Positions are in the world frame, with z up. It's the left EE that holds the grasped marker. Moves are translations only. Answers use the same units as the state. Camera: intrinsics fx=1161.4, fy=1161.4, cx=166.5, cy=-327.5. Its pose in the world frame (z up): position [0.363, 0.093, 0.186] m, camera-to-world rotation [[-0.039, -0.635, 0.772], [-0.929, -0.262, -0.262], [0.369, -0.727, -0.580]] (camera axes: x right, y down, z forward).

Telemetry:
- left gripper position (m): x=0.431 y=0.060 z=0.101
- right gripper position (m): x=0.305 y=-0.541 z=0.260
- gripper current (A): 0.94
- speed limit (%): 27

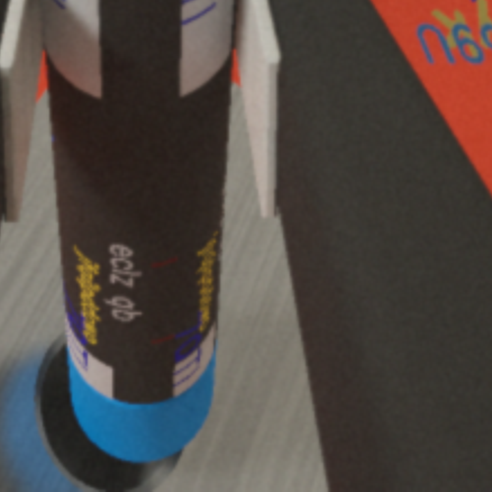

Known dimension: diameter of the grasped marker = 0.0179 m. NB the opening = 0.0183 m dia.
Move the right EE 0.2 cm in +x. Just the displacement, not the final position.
x=0.002 y=0.000 z=0.000
